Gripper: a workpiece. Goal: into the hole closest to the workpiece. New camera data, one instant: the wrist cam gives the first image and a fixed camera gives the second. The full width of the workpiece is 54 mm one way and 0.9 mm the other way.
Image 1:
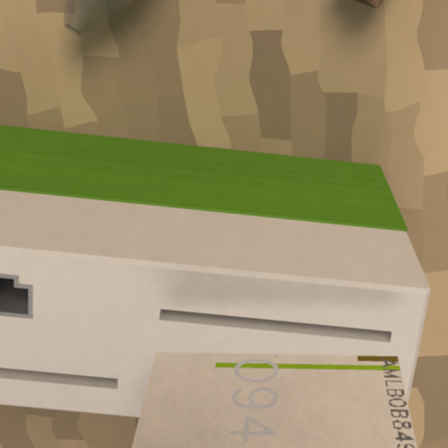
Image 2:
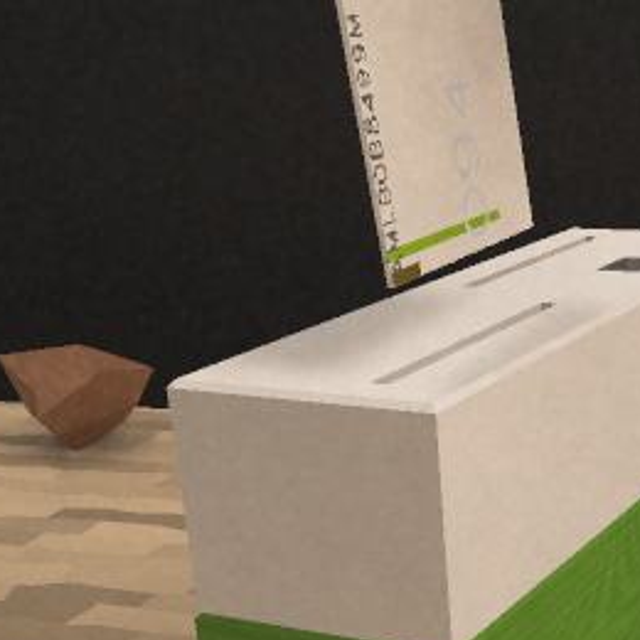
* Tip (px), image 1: (276, 355)
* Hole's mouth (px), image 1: (275, 325)
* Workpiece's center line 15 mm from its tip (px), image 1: (275, 402)
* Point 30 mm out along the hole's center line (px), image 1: (274, 402)
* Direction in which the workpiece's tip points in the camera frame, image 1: [0.01, -0.42, 0.91]
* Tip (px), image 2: (468, 254)
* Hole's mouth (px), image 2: (472, 339)
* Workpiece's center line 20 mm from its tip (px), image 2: (445, 117)
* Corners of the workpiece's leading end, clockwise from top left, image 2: (392, 287), (525, 228), (530, 228), (398, 286)
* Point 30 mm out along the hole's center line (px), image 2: (461, 137)
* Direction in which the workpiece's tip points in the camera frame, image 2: [0.14, 0.93, 0.34]
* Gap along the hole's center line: 13.0 mm
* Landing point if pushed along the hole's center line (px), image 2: (473, 339)
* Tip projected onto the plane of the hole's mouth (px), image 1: (277, 325)
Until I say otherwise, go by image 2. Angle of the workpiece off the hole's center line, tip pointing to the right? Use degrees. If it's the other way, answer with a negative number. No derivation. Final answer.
6
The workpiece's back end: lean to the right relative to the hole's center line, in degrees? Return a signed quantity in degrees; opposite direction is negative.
-6
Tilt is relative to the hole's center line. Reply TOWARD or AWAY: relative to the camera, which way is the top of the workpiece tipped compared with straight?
AWAY
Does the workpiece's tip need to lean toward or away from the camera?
It needs to lean away from the camera.
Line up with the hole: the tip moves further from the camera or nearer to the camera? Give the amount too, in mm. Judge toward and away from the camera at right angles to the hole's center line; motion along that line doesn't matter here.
0.3 mm further
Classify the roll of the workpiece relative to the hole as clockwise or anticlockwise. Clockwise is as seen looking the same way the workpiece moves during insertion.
Anticlockwise
